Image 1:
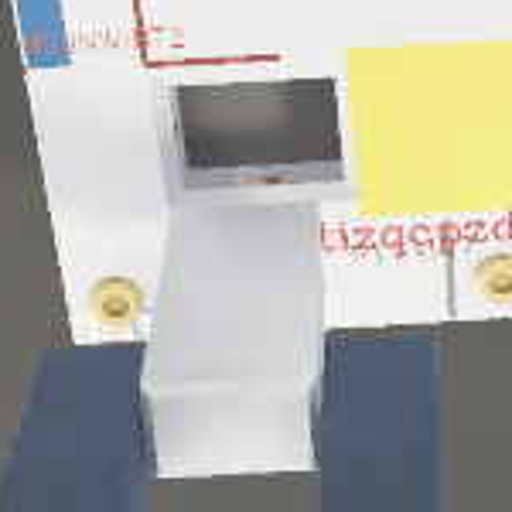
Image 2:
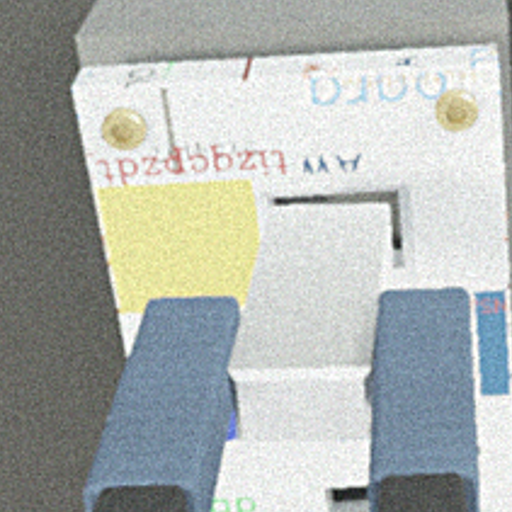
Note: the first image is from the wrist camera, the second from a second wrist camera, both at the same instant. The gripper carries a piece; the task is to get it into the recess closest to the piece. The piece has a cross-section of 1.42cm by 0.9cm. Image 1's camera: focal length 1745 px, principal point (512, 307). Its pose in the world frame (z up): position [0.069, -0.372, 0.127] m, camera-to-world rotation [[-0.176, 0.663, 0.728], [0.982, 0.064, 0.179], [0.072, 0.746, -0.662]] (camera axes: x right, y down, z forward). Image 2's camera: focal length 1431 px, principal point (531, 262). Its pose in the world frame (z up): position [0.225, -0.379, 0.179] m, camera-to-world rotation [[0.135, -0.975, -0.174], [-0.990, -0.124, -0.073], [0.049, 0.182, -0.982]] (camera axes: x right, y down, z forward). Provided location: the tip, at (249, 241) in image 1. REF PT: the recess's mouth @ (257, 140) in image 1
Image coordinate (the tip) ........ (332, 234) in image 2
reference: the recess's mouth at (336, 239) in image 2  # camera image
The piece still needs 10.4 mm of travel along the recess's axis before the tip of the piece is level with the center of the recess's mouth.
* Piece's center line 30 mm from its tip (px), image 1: (235, 397)
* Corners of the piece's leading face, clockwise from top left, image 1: (182, 210), (311, 205), (315, 272), (189, 277)
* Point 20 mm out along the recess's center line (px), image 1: (243, 229)
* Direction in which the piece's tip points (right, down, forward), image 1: [-0.09, -0.47, 0.88]
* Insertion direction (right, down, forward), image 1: [-0.06, -0.49, 0.87]
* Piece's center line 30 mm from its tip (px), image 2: (308, 377)
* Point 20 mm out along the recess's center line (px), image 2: (327, 319)
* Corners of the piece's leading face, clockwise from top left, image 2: (278, 208), (382, 206), (385, 259), (283, 260)
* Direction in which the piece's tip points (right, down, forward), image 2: [-0.03, -0.51, 0.86]
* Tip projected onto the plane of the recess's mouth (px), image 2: (337, 195)
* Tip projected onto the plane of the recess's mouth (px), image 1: (256, 196)

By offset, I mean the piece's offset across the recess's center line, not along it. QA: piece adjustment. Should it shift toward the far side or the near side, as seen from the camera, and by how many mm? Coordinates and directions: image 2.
Far side, 6.3 mm

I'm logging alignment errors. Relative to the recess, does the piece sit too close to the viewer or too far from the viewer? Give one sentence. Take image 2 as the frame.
It sits too close to the viewer.

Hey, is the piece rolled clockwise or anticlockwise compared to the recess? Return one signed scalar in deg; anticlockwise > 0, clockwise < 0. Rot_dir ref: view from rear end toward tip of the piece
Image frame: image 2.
-2

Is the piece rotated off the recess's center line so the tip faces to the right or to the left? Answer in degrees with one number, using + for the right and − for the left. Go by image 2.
+1

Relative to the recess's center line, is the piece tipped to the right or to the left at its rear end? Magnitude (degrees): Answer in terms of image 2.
Left, 1 deg

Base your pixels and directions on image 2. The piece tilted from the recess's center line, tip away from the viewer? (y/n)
No

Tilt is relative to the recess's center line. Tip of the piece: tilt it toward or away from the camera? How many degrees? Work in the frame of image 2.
Away, 2°
